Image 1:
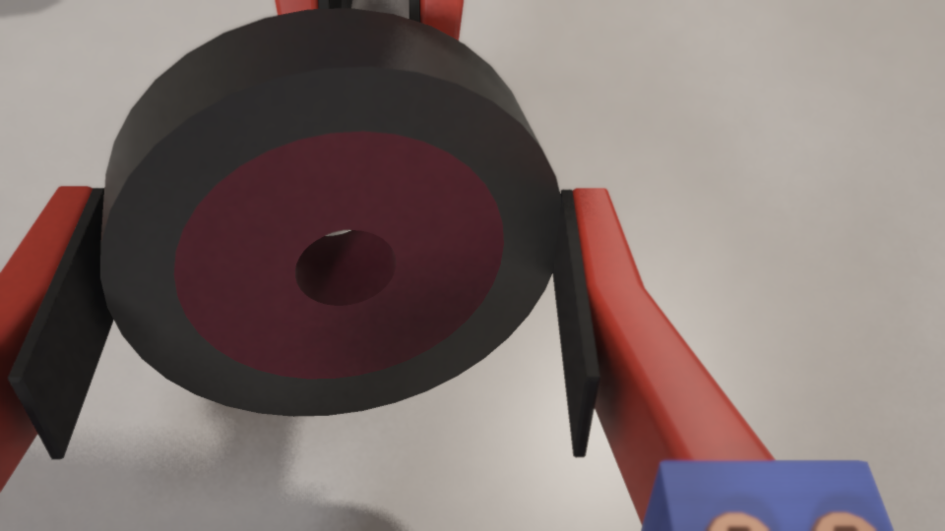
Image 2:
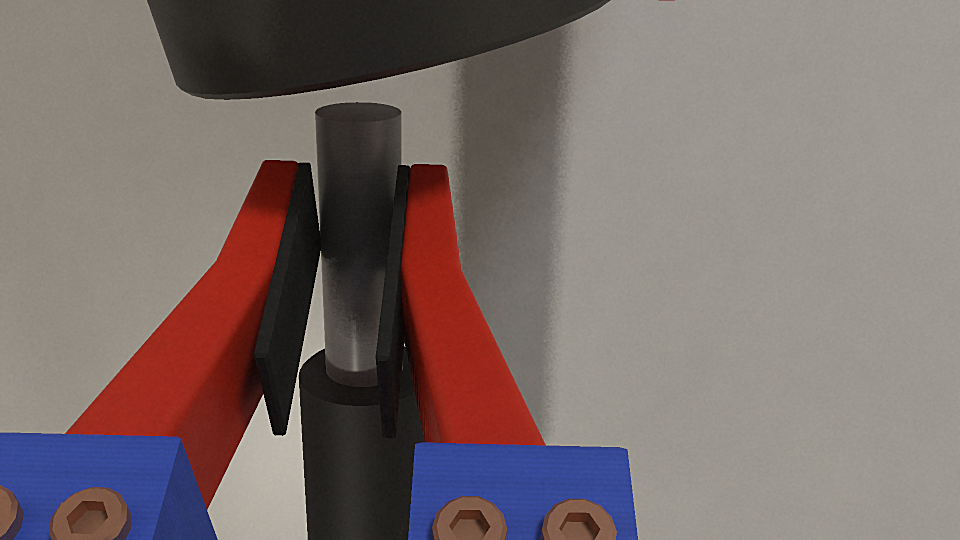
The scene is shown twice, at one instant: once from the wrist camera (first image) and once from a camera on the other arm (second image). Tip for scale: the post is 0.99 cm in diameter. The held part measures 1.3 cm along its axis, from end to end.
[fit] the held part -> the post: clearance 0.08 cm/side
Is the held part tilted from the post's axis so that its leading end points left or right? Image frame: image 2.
Right
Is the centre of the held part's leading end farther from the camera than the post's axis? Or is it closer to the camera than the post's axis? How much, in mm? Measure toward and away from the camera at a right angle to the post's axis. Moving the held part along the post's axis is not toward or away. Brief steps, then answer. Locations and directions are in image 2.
Image 2: leading end at (401, 31), post at (358, 111)
Image 1: leading end at (330, 200), post at (371, 132)
Let g be the gap along the axis, d the offset away from image 2's camera, and s the offset to the right in image 2
s ≈ 5.0 mm
In image 2 it looks 9.1 mm out along the axis: 0.97 g + 0.23 d - 0.01 s = 9.1
In image 1 it looks 8.8 mm out along the axis: 0.59 g + 0.78 d + 0.2 s = 8.8
Solving: g = 8.6 mm, d = 3.5 mm
Answer: Farther, 3.5 mm
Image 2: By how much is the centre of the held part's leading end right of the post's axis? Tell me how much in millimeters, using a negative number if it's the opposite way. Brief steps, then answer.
Leading end at (401, 31), post at (358, 111)
Gap along the axis ≈ 8.5 mm
Pushed straight on, it lands at (401, 104)
Its miss has a component of 43.4 px right
Scale that way ≈ 8.59 px/mm
Offset = 43.4 / 8.59 = 5.1 mm
Answer: 5.1
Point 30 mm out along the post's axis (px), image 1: (352, 304)
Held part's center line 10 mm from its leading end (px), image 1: (342, 253)
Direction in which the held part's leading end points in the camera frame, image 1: [-0.25, -0.66, 0.71]
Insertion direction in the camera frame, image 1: [-0.02, -0.70, 0.72]
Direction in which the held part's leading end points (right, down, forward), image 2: [0.21, 0.89, 0.40]
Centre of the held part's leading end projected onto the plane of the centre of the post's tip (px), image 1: (337, 157)
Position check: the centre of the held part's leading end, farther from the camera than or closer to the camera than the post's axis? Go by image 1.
Farther
